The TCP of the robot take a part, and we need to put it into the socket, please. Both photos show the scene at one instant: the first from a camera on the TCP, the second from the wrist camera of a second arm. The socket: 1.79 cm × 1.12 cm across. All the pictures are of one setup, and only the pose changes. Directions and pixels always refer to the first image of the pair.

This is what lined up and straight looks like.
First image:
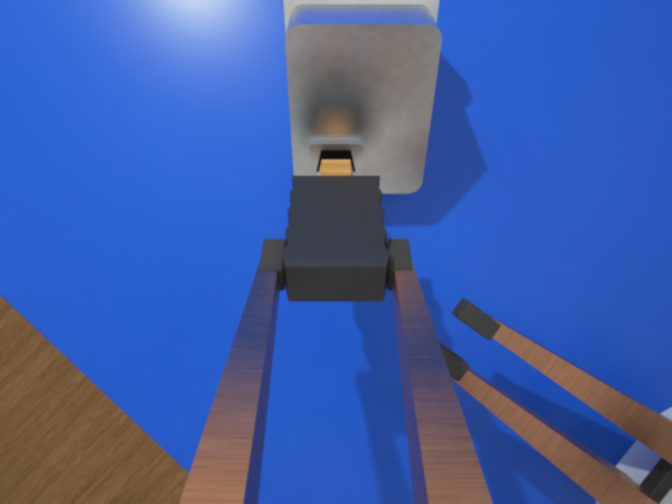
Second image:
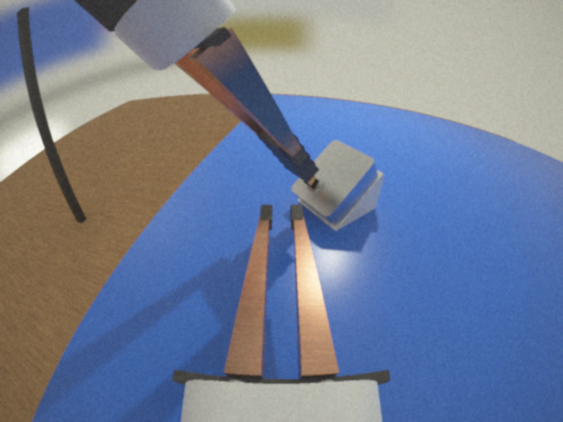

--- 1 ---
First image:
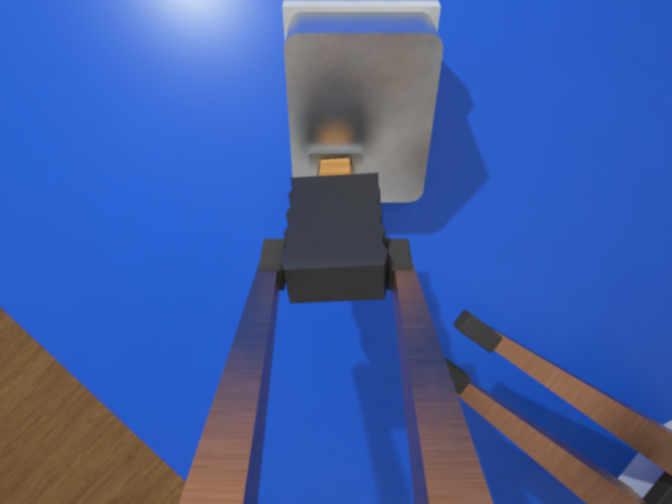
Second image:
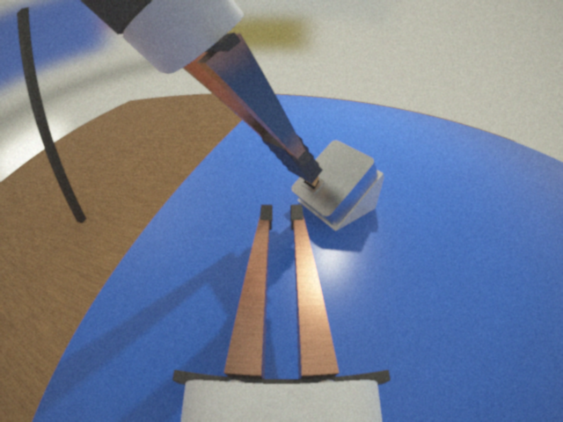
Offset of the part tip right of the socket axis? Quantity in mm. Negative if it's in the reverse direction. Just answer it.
0
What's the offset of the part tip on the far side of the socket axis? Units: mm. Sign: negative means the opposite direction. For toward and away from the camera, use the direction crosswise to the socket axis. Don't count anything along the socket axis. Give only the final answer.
-2
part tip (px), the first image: (335, 168)
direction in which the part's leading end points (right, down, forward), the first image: [0.00, -0.67, 0.74]
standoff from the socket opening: 2 mm

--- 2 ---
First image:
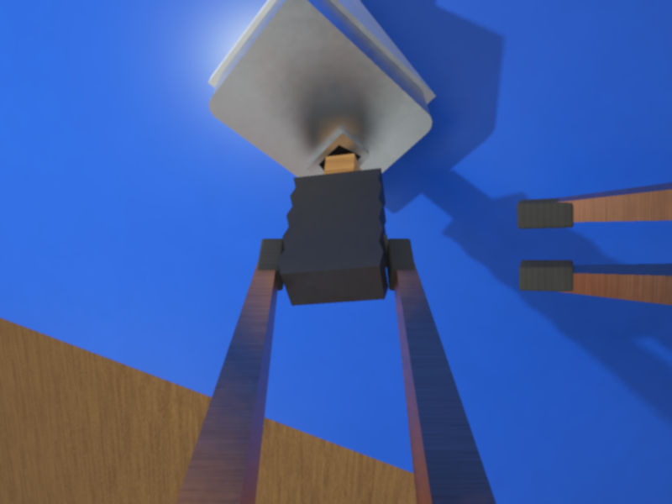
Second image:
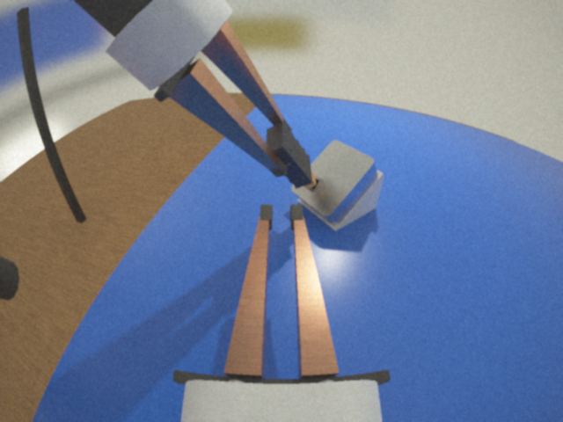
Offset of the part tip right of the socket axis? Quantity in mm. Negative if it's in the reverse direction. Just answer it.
2
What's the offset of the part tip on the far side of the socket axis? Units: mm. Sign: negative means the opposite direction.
0
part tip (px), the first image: (342, 164)
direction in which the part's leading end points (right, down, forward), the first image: [0.05, -0.70, 0.71]
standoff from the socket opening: 2 mm

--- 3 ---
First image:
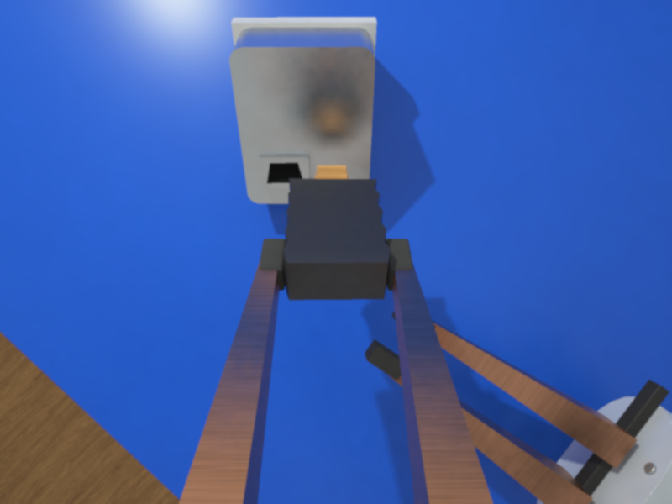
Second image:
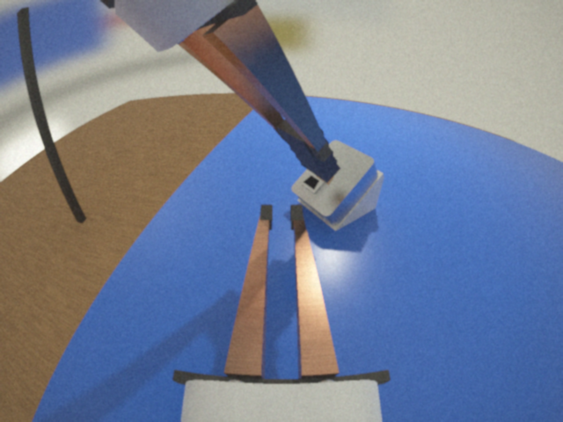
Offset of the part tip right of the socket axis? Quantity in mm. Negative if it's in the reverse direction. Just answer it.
21
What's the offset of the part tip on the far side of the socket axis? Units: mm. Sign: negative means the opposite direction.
-10
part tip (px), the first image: (331, 175)
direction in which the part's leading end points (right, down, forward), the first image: [-0.03, -0.62, 0.78]
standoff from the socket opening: 15 mm

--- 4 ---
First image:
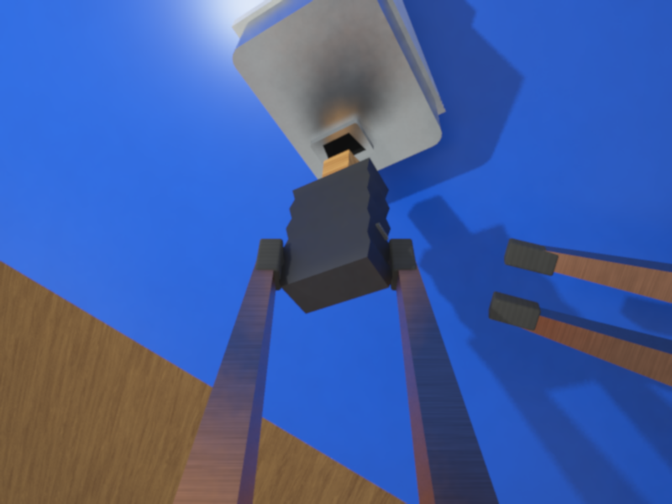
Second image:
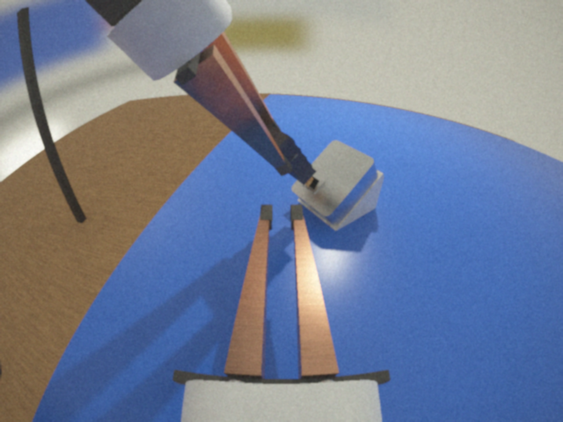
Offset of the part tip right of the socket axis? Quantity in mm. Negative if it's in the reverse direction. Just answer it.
0
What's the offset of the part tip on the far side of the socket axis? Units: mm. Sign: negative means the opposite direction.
3
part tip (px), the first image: (341, 163)
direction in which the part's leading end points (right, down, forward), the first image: [0.04, -0.71, 0.71]
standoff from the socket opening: 7 mm
